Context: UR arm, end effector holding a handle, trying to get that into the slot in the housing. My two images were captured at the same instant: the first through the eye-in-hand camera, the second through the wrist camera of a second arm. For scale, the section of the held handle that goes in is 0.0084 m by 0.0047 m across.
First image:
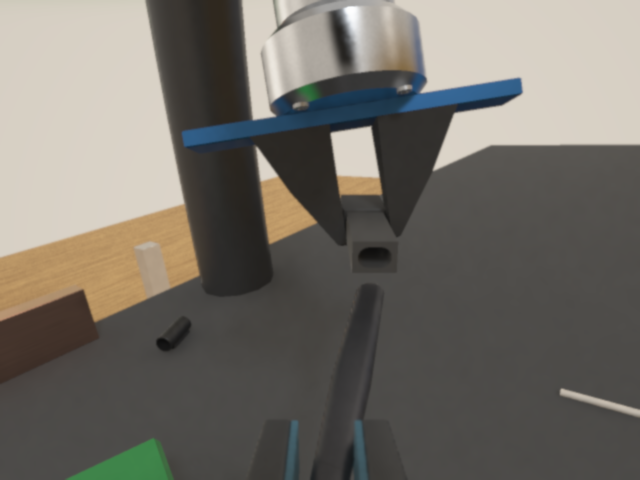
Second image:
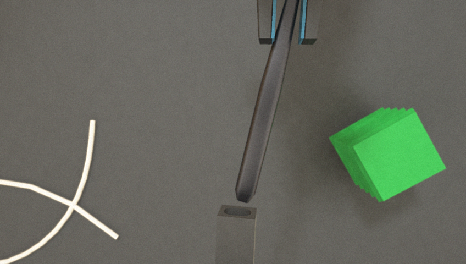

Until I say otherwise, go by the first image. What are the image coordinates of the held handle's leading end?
(371, 286)

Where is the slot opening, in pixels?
(374, 257)

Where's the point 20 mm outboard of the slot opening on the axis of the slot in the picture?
(383, 284)

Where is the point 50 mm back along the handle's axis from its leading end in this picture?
(348, 393)

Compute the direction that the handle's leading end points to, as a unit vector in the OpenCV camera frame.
[0.19, -0.32, 0.93]

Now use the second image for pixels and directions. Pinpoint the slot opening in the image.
(237, 211)

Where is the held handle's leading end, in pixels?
(242, 200)

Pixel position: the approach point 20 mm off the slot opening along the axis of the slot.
(239, 159)

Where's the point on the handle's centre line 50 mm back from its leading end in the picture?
(272, 78)

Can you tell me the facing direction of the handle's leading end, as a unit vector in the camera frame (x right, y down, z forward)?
[-0.23, 0.96, 0.14]

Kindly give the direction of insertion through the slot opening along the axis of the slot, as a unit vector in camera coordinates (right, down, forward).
[-0.04, 0.99, 0.13]

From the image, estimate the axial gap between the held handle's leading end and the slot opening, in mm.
1 mm

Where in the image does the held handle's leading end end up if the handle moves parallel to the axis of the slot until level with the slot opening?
(242, 202)

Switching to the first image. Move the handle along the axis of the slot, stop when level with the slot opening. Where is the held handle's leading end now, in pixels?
(371, 285)

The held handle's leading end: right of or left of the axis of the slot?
Left

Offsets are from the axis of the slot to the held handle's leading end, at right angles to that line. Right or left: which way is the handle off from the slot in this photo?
It's off to the left.

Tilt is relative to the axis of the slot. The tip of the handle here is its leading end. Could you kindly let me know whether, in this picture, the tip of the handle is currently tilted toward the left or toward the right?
The tip is tilted toward the right.

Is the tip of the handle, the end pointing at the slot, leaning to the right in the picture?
Yes

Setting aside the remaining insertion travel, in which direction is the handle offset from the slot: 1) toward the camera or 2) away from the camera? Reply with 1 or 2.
2

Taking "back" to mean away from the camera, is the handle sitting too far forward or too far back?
too far back
